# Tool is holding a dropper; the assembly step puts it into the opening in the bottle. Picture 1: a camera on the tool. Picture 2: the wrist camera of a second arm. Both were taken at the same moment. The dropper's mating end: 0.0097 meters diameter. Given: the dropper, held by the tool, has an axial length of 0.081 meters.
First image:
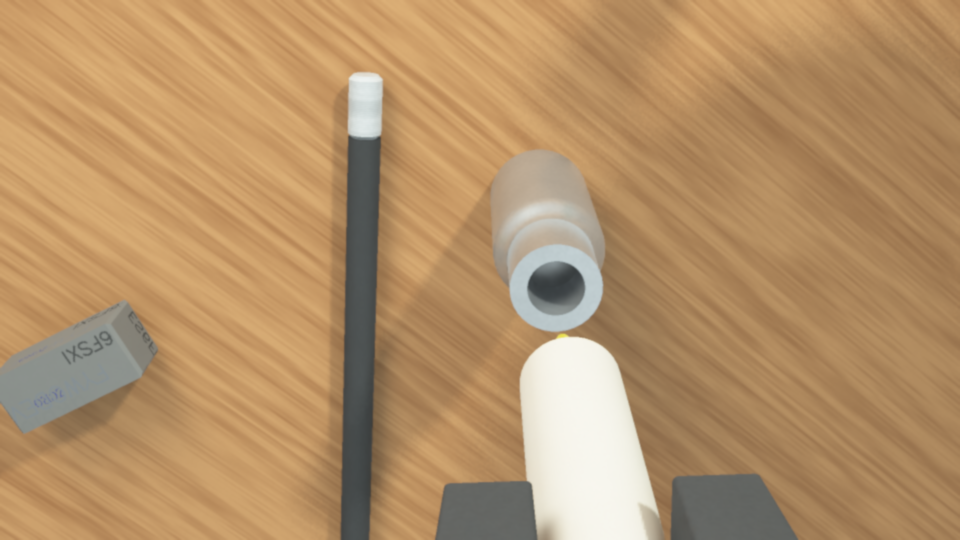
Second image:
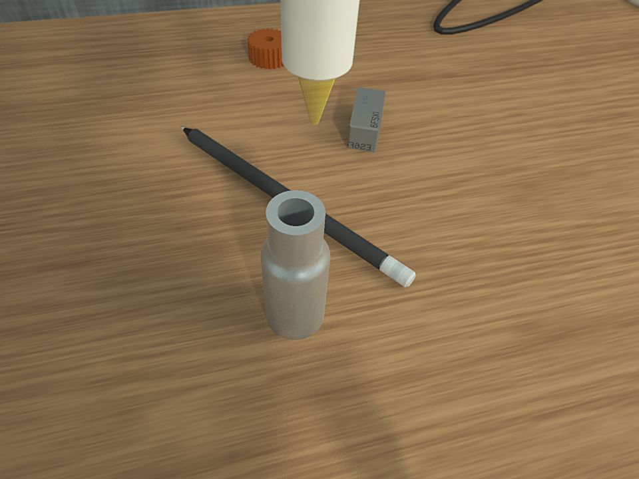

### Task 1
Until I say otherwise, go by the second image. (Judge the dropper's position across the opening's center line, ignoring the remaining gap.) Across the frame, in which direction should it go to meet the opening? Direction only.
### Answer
left
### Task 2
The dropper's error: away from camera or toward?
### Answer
Toward the camera.
